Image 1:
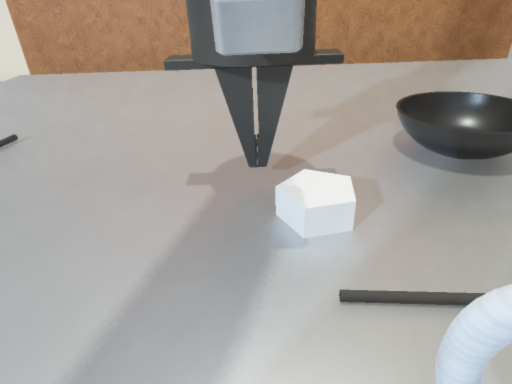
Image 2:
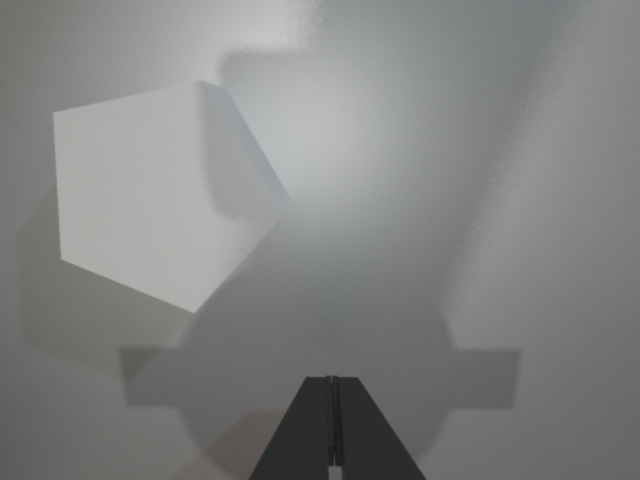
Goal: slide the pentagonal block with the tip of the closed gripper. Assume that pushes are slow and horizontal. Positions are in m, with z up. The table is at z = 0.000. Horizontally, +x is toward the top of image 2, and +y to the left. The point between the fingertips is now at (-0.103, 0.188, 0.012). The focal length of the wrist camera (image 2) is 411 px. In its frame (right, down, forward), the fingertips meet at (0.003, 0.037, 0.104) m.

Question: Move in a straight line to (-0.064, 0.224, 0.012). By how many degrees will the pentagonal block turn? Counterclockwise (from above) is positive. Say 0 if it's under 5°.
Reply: -28

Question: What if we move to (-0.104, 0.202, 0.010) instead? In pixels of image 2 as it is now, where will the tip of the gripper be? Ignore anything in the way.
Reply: (274, 380)

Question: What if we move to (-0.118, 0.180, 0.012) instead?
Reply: (359, 435)

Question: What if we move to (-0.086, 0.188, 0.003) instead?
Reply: (331, 307)
